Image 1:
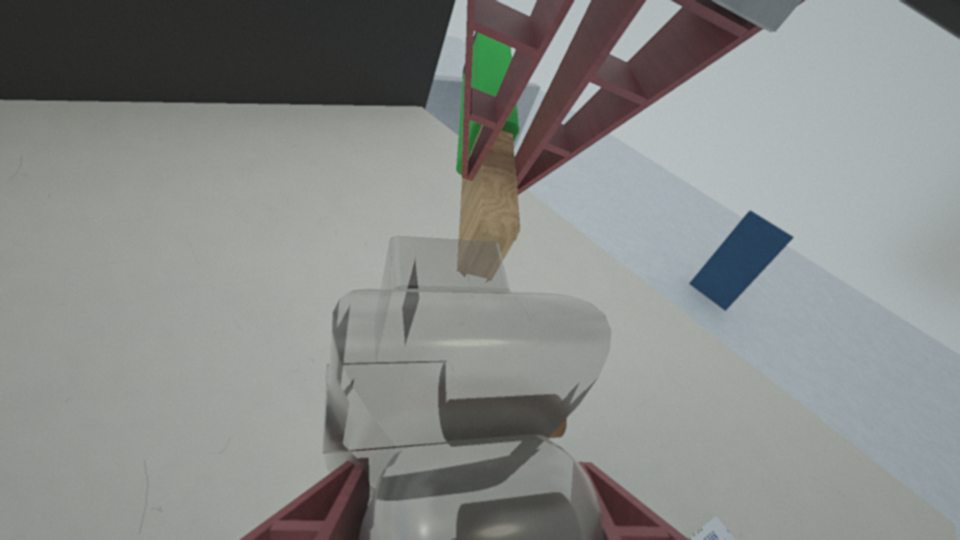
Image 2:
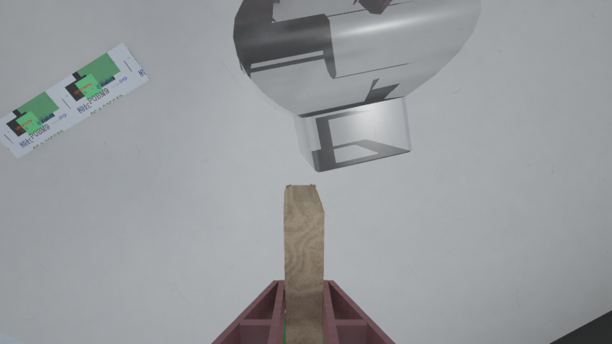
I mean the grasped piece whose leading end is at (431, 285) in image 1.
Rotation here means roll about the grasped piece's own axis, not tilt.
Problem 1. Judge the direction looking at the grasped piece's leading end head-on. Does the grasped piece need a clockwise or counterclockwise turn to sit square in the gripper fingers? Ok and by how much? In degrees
Clockwise, 15°
